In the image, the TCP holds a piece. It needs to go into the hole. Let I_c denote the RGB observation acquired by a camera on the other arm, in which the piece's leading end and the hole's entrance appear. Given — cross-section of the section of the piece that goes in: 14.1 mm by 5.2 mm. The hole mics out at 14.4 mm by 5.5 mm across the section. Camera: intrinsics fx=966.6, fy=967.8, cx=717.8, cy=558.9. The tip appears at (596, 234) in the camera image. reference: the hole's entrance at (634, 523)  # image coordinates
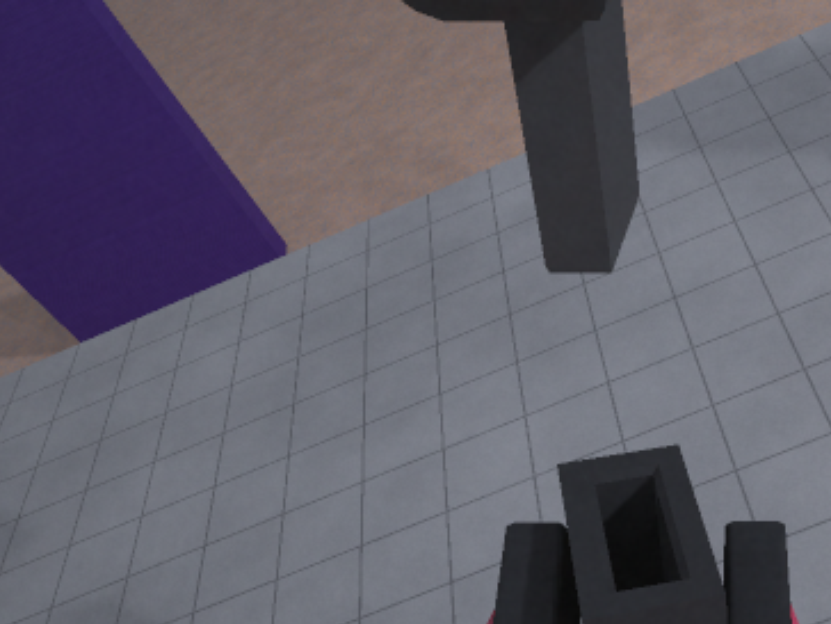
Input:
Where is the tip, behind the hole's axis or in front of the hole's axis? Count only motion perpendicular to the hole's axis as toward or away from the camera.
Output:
behind
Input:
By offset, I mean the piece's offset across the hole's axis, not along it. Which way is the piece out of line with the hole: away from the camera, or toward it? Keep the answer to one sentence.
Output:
It is out of line away from the camera.
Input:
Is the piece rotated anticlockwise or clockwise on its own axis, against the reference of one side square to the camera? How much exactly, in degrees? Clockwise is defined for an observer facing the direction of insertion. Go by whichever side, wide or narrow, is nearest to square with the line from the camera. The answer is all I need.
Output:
clockwise, 14°
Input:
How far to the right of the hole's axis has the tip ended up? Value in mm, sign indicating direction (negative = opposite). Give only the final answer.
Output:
-0.1
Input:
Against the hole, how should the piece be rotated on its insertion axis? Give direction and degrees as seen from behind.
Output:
Anticlockwise 18°
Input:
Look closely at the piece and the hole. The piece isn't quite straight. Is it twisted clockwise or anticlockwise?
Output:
clockwise
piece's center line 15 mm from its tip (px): (571, 37)
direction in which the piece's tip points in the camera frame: [0.03, 0.72, 0.69]
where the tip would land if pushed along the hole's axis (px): (622, 432)
